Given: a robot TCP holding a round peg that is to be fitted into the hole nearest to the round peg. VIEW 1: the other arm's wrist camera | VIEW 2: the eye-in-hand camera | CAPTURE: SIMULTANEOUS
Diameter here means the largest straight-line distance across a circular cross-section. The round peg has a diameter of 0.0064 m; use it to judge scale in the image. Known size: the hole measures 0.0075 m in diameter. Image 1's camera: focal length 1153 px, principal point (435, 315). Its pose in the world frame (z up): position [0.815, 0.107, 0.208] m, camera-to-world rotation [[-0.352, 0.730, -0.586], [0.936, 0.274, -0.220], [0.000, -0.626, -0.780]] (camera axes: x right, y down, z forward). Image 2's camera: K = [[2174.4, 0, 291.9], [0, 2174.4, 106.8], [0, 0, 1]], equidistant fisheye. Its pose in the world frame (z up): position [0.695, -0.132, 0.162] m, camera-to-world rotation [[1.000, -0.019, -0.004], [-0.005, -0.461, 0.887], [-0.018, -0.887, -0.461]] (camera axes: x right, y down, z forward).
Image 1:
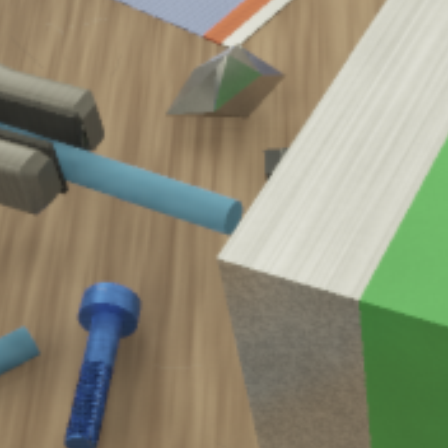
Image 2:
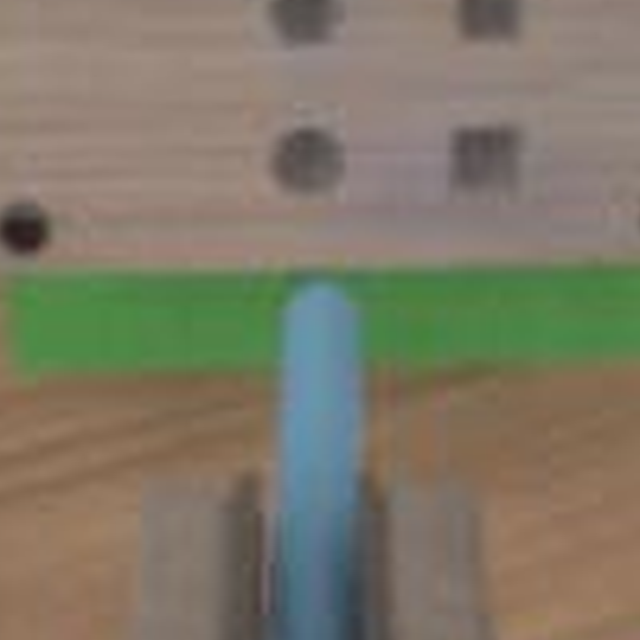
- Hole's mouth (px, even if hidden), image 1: (359, 241)
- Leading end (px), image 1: (233, 218)
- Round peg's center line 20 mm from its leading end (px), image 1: (135, 185)
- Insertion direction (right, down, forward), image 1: [0.94, 0.27, -0.22]
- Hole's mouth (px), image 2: (308, 162)
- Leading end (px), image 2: (324, 316)
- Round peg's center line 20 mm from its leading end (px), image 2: (318, 452)
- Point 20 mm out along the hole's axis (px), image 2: (310, 274)
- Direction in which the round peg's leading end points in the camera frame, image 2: [0.03, -0.45, 0.89]
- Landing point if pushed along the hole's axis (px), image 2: (319, 180)
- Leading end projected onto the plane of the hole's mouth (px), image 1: (357, 253)
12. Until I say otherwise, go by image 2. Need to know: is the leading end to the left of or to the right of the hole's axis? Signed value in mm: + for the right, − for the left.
+1.0
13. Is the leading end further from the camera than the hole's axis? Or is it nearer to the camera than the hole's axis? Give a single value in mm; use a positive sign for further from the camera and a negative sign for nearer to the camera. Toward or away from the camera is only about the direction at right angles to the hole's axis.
+2.0
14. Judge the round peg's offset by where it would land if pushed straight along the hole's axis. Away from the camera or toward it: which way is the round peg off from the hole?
away
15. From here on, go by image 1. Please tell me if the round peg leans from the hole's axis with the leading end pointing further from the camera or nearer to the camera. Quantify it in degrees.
1° nearer
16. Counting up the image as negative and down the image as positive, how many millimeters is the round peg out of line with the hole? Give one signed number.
+2.1 mm
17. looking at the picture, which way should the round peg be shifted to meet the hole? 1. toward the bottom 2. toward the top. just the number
2
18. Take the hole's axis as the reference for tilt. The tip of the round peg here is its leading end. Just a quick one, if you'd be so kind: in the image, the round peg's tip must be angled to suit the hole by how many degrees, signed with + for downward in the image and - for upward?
-2°
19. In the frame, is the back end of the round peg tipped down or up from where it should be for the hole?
up
